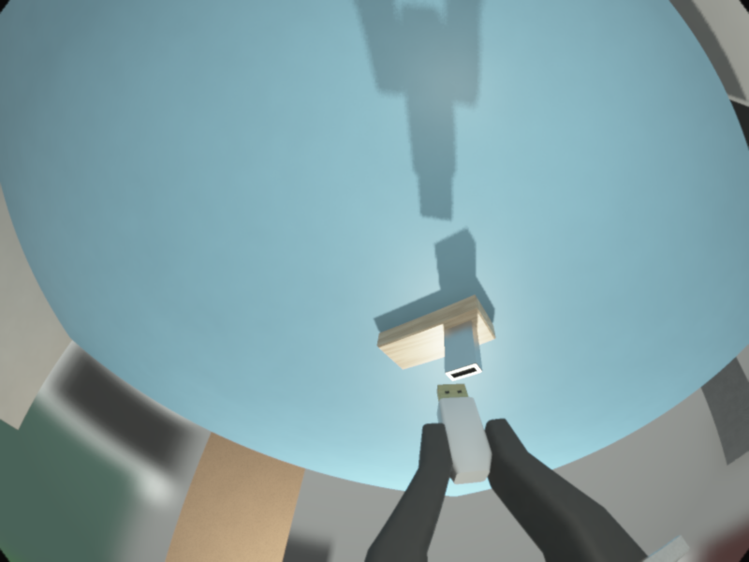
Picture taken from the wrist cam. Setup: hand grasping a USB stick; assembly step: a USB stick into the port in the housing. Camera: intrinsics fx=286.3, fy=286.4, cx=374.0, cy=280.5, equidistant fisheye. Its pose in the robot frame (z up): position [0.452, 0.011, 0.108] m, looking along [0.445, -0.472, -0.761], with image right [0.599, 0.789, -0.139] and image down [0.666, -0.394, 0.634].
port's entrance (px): [463, 372]
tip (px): [450, 387]
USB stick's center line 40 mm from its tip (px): [468, 461]
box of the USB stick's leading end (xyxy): [436, 383, 464, 391]
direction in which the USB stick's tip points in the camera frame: [0.06, -0.31, 0.95]
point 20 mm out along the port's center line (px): [465, 412]
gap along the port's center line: 9 mm
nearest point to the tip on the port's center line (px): [464, 388]
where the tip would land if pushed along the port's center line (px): [450, 371]

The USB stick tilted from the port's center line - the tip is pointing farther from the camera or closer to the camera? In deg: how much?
farther, 20°

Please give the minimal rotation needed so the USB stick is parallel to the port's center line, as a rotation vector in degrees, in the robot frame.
[16, 15, 0]

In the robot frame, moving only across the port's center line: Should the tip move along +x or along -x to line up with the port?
+x

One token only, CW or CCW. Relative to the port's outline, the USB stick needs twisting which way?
CCW

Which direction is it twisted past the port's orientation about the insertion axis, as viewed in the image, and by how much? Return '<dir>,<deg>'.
clockwise,34

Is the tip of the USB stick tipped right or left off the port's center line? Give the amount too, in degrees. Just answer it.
left, 9°

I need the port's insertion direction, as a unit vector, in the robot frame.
[0.00, 0.00, -1.00]

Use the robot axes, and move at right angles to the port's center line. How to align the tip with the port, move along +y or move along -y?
+y

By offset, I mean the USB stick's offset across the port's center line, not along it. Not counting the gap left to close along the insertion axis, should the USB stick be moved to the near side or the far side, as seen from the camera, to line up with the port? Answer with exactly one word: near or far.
far

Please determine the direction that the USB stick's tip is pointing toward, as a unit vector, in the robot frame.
[0.25, -0.28, -0.93]
